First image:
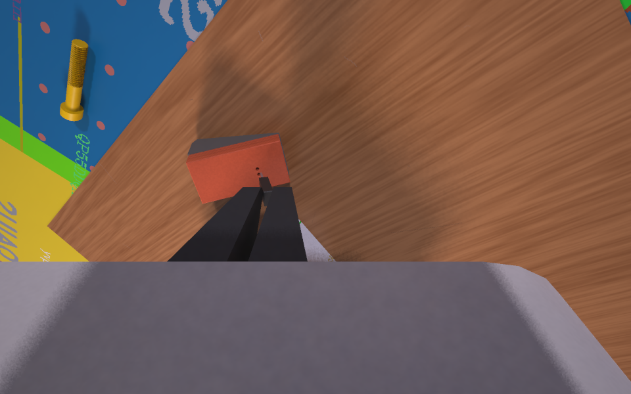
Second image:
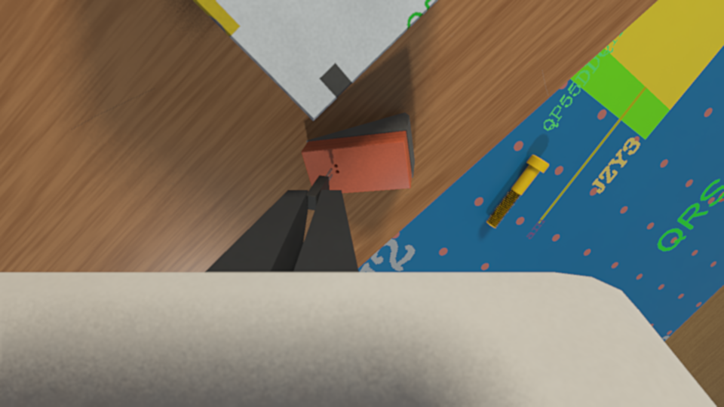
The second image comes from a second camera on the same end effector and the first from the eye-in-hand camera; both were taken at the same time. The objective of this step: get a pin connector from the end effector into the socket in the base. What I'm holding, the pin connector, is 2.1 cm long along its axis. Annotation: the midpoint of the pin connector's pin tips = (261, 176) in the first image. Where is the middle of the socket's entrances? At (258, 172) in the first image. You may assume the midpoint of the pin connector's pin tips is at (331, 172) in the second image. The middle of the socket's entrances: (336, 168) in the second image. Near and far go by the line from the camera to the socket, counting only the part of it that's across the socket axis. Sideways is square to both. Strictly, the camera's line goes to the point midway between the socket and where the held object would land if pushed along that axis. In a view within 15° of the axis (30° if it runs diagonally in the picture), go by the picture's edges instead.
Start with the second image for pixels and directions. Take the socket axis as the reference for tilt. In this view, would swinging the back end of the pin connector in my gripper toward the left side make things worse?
Yes
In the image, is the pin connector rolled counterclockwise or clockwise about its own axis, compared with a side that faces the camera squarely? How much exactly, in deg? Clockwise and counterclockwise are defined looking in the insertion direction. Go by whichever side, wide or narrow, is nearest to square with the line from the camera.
Hard to tell from this view: probably between 8° counterclockwise and 38° counterclockwise. A closer look or another angle would help.
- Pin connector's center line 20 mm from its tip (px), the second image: (312, 202)
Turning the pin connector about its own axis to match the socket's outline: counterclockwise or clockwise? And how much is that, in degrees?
Hard to tell from this view: probably between 8° clockwise and 22° counterclockwise. I'd look again from closer, or from another side.
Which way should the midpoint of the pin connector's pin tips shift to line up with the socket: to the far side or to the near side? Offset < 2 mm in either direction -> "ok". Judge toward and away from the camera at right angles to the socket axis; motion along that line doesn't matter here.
ok
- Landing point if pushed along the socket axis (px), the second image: (333, 167)
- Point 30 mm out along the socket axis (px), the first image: (260, 207)
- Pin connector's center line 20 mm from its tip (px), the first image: (268, 198)
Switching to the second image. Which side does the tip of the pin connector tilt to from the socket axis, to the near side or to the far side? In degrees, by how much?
Near side, 3°
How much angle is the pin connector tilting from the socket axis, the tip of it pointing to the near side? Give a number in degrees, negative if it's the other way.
3
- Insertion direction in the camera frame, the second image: [0.16, -0.56, 0.81]
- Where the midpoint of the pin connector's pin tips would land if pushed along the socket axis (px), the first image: (260, 172)
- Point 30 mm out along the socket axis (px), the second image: (315, 215)
